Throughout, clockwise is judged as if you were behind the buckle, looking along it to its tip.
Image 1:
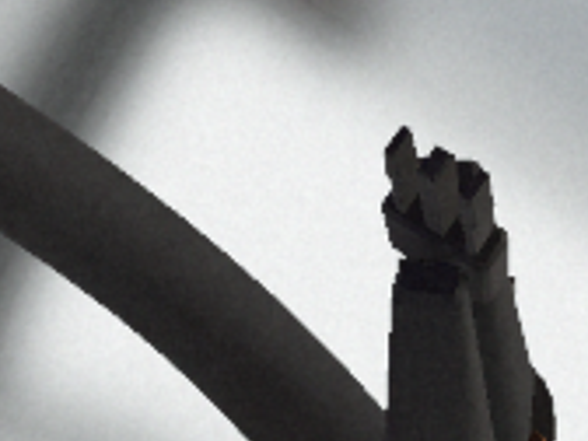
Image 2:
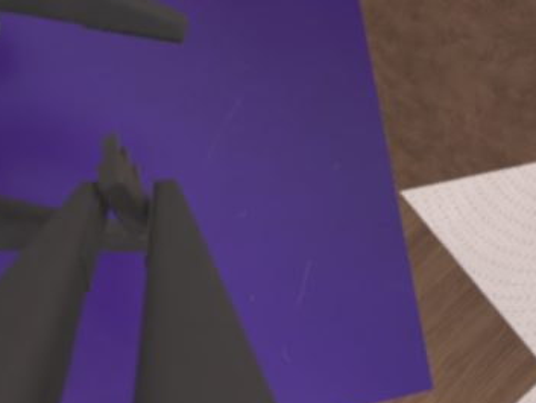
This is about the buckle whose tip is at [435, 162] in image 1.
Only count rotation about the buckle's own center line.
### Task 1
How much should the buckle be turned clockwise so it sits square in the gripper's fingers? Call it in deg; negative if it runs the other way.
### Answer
26
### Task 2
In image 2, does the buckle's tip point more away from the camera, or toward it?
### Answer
Away
